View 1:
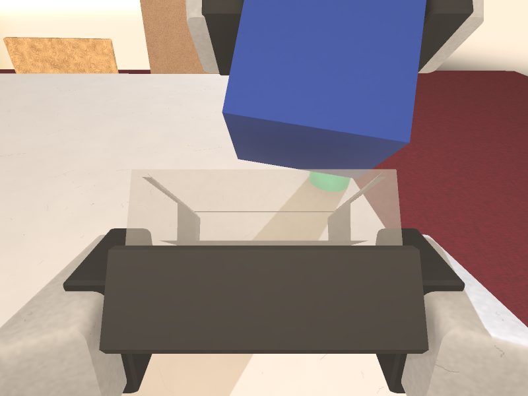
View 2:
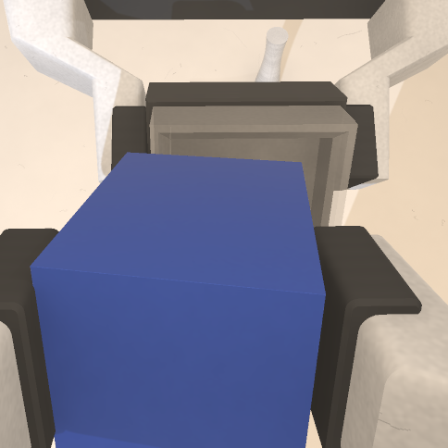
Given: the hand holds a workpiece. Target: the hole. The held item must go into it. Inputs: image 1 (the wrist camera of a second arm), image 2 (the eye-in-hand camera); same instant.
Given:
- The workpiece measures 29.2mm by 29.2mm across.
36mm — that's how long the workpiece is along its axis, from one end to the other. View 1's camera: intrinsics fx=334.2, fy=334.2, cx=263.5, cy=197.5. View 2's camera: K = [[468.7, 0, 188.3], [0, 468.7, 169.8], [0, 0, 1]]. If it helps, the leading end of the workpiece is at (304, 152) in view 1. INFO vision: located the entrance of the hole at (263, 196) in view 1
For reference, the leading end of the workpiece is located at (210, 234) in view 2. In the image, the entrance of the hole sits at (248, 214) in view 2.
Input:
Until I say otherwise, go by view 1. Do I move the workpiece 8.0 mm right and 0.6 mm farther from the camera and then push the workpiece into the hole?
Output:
No. That move goes the wrong way. Swing the workpiece's tail end 10° left and 4° farther from the camera, pivoting on its leading end. Shift the workpiece 8.0 mm left and 0.6 mm farther from the camera. Then push it straight in.

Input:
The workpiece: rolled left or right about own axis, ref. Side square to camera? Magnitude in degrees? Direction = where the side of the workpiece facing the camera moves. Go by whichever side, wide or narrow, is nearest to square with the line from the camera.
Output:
right, 4°
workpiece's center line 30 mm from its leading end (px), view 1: (326, 15)
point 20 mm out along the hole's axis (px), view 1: (263, 102)
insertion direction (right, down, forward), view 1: [0.00, 0.98, -0.20]
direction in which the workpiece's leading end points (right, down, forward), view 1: [-0.17, 0.98, -0.13]
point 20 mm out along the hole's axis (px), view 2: (264, 280)
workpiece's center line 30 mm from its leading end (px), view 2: (181, 356)
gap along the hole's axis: 8.6 mm
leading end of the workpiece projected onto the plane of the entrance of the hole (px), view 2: (207, 209)
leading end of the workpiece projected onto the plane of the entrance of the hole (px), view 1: (305, 195)

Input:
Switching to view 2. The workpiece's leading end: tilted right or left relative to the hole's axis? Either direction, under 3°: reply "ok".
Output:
right

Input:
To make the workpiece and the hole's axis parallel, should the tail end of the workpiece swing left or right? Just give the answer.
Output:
right
